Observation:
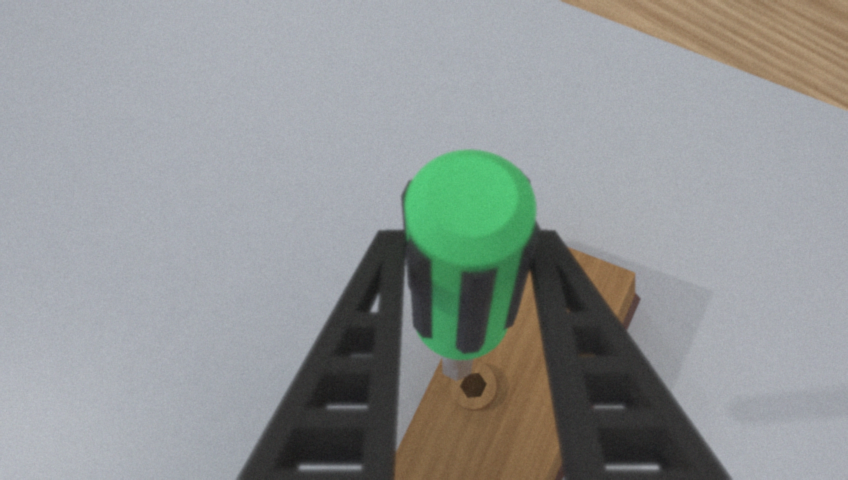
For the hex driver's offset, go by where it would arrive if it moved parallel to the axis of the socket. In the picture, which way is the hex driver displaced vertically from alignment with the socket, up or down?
Down
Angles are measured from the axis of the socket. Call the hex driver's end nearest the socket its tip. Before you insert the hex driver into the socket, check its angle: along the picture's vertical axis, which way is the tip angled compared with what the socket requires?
Down
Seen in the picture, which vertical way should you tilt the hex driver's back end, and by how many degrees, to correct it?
Down, 5°
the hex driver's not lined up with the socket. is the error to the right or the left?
to the right
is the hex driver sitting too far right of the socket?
yes
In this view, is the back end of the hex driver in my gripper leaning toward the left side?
No
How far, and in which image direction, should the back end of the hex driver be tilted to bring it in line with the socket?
13° to the left
